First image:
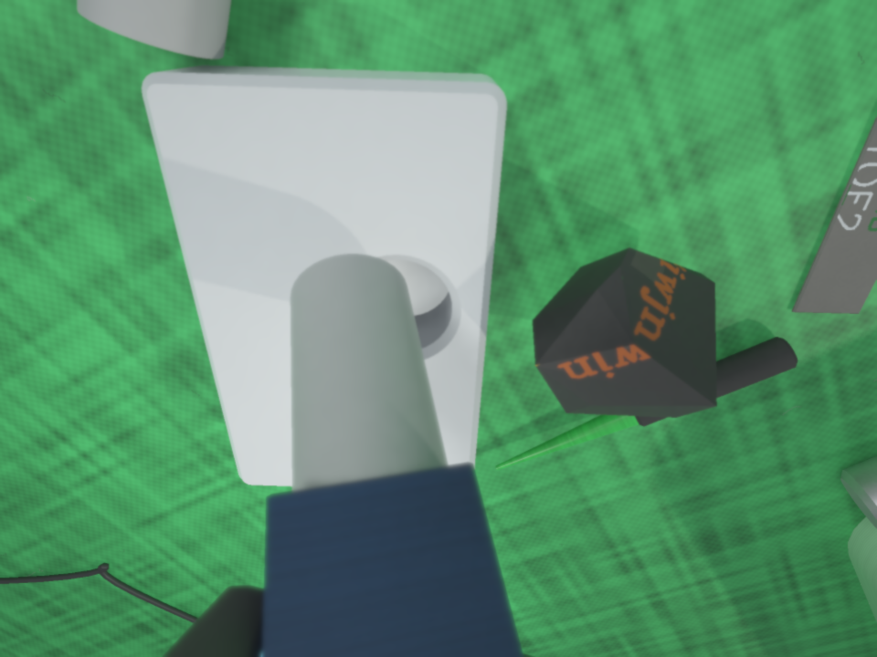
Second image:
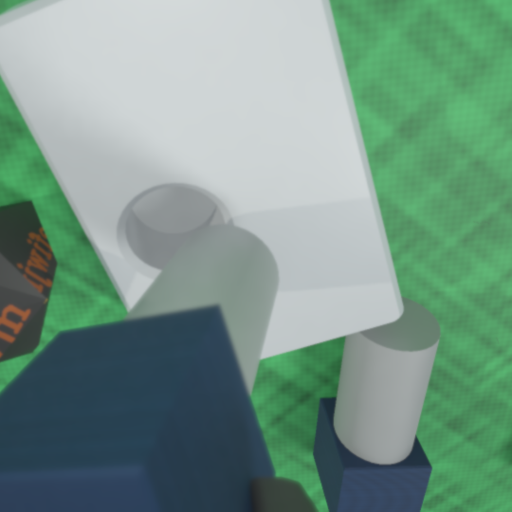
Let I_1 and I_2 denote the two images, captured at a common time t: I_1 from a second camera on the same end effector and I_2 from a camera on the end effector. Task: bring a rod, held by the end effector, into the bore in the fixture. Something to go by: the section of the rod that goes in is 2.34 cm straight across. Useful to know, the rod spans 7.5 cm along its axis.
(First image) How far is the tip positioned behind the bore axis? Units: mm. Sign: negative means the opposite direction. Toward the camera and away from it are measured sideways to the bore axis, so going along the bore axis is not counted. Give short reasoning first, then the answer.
The first image: tip at (350, 298), bore at (399, 312)
The second image: tip at (226, 273), bore at (175, 235)
Let g be the gap along the axis, d the offset away from the first image's camera, and s the offset to the right in the first image
s ≈ -10.7 mm
In the first image it looks -1.1 mm out along the axis: 0.5 g + 0.86 d + 0.08 s = -1.1
In the second image it looks 9.1 mm out along the axis: 0.54 g - 0.84 d + 0.05 s = 9.1
Solving: g = 9.1 mm, d = -5.6 mm
Answer: -5.6

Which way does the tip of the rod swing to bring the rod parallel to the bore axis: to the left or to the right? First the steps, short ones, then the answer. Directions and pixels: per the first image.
Tip at (350, 298)
50 mm back along its center line: (381, 553)
If it were straight, that would be at (278, 497)
The difference has a component of 115.4 px to the right
At about 7.89 px/mm, that's 115.4 / 7.89 = 14.6 mm
Its back end leans asin(14.6 / 50) = 17° that way, so its tip points to the left
Answer: Right

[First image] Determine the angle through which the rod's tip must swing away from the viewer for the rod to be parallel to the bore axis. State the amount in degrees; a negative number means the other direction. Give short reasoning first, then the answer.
If it were straight, the rod would be seen about 30° from end-on
It's seen about 45° from end-on
Its back end leans 45 - 30 = 15° away from the viewer, so its tip points toward the viewer
Answer: 15

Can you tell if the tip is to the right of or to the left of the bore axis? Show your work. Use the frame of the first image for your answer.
Tip at (350, 298), bore at (399, 312)
Gap along the axis ≈ 9.2 mm
Pushed straight in, it lands at (357, 278)
Its miss has a component of 48.4 px to the left
Scale that way ≈ 4.54 px/mm
Offset = 48.4 / 4.54 = 10.7 mm
Answer: Left

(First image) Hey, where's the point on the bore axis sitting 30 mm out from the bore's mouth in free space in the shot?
(384, 396)

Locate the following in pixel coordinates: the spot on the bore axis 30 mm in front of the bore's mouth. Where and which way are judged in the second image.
(179, 323)

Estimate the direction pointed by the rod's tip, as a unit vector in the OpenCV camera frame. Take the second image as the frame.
[0.32, -0.22, 0.92]

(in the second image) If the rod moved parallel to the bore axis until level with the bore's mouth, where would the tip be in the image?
(221, 250)
